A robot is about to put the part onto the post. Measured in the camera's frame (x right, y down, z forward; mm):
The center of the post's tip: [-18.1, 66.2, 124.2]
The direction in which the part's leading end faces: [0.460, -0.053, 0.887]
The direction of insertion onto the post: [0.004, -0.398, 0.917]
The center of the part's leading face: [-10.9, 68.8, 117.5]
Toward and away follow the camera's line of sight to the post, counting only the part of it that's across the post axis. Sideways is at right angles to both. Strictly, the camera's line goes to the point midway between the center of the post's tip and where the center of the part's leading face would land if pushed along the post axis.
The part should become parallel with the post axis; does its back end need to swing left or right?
Right
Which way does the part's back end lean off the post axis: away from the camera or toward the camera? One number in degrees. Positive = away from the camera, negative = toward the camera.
-16
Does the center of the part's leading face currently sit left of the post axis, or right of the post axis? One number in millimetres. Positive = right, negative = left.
7.1
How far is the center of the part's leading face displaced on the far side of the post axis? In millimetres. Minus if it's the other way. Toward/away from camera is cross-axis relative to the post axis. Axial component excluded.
-1.2
